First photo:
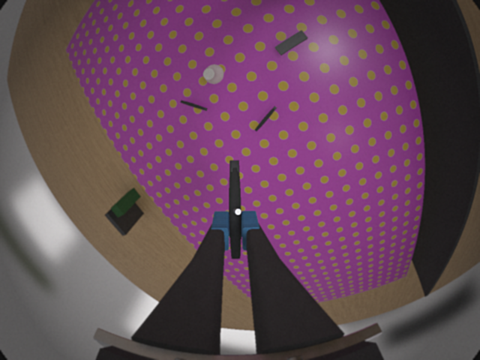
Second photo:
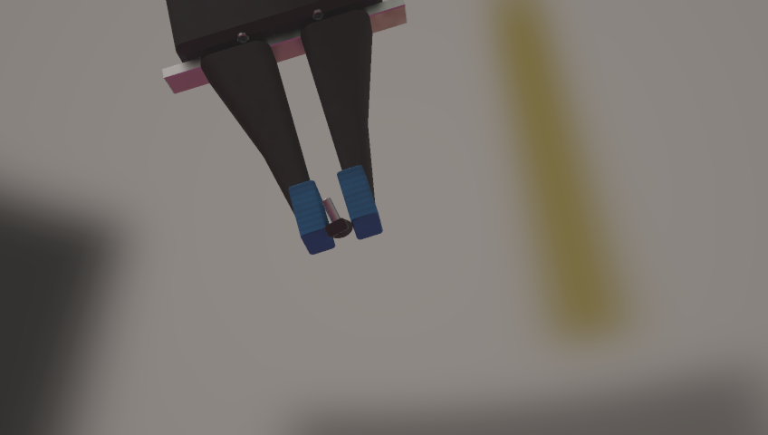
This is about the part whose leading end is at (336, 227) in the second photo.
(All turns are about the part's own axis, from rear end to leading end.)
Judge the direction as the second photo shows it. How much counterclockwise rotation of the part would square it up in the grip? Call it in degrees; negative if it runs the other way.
-10
